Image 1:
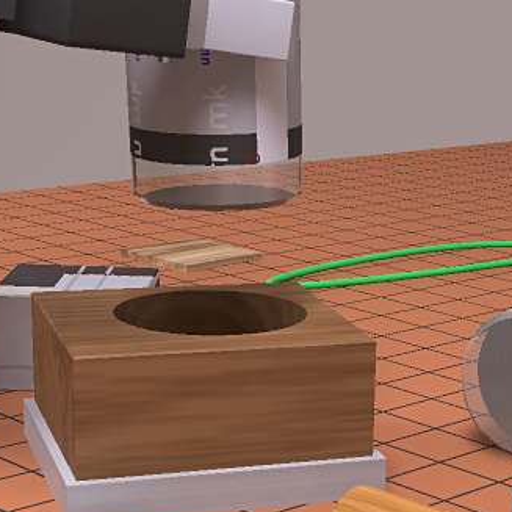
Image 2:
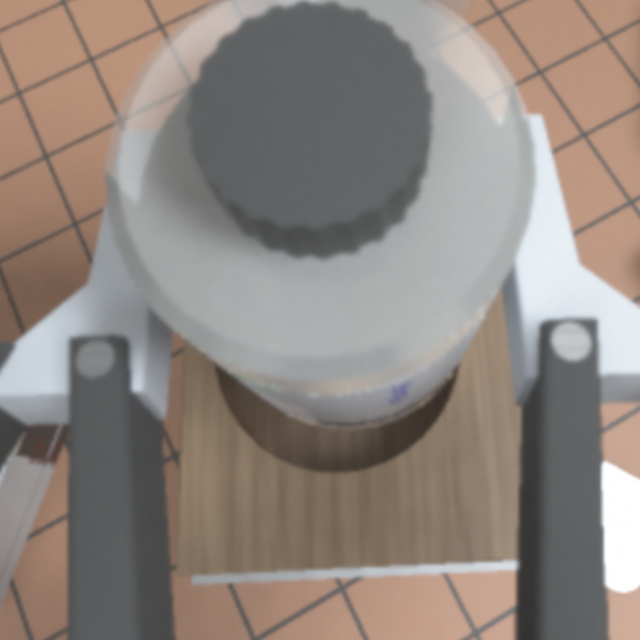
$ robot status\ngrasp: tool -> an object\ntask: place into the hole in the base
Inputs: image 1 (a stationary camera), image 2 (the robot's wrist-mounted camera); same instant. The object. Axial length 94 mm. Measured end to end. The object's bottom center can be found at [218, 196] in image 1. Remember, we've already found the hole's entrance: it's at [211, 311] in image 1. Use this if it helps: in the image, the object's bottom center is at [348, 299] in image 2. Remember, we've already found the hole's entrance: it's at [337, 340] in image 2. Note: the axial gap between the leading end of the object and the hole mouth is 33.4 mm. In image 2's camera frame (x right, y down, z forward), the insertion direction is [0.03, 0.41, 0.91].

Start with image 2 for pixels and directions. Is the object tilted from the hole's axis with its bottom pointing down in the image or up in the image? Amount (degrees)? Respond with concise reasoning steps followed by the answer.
Bottom at [348, 299]
50 mm back along its center line: [334, 230]
If it were straight, that would be at [335, 218]
The difference has a component of 12.0 px down in the image
At about 6.98 px/mm, that's 12.0 / 6.98 = 1.7 mm
Its back end leans asin(1.7 / 50) = 2° that way, so its bottom points up in the image
=> Up, 2 deg
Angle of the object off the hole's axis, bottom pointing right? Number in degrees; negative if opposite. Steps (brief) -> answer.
Bottom at [348, 299]
50 mm back along its center line: [334, 230]
If it were straight, that would be at [335, 218]
The difference has a component of 0.4 px left
At about 7.25 px/mm, that's 0.4 / 7.25 = 0.1 mm
Its back end leans asin(0.1 / 50) = 0° that way
=> 0
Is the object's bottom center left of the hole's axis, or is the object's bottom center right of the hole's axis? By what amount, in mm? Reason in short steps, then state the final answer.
Bottom at [348, 299], hole at [337, 340]
Gap along the axis ≈ 33.4 mm
Pushed straight in, it lands at [354, 334]
Its miss has a component of 17.4 px right
Scale that way ≈ 4.55 px/mm
Offset = 17.4 / 4.55 = 3.8 mm
=> Right, 3.8 mm
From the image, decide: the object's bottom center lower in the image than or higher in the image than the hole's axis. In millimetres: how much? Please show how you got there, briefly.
Bottom at [348, 299], hole at [337, 340]
Gap along the axis ≈ 33.4 mm
Pushed straight in, it lands at [354, 334]
Its miss has a component of 6.5 px up in the image
Scale that way ≈ 4.61 px/mm
Offset = 6.5 / 4.61 = 1.4 mm
=> Higher, 1.4 mm
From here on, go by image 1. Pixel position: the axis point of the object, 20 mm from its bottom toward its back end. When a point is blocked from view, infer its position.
[216, 124]
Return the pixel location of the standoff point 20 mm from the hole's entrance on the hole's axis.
[211, 242]
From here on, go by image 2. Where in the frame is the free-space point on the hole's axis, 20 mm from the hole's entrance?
[332, 322]
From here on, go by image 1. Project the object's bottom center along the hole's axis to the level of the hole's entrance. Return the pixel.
[218, 314]
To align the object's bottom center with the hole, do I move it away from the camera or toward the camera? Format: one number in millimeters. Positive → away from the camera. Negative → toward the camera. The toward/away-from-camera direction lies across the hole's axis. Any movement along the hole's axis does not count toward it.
3.5
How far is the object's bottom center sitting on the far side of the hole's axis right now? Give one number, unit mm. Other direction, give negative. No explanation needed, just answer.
-3.5
